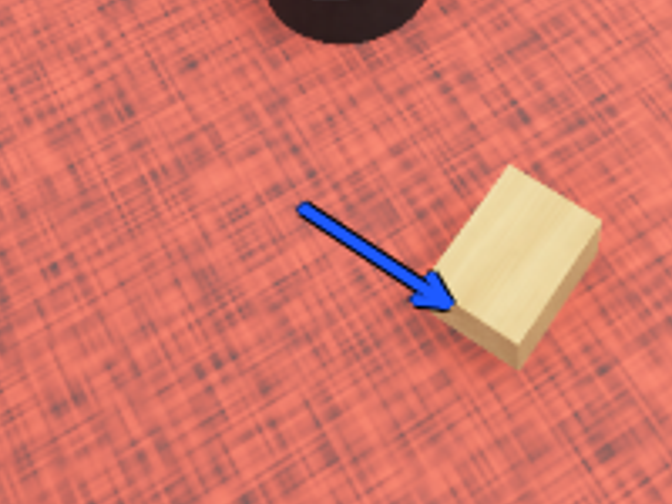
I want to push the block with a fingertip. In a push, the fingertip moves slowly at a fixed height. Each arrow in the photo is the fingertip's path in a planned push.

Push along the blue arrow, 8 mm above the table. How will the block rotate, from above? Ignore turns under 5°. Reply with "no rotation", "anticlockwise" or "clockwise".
anticlockwise
